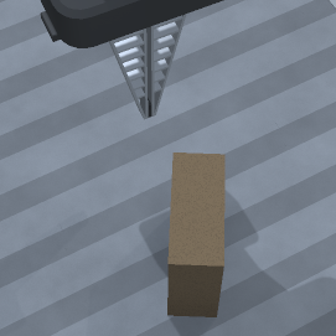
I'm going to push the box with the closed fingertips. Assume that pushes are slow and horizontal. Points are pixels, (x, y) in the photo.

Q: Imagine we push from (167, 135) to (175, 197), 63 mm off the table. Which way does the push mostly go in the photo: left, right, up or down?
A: down

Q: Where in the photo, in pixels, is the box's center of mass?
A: (195, 237)

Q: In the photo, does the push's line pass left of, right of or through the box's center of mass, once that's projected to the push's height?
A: Left of it

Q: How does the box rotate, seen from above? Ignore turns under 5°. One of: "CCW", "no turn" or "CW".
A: CCW
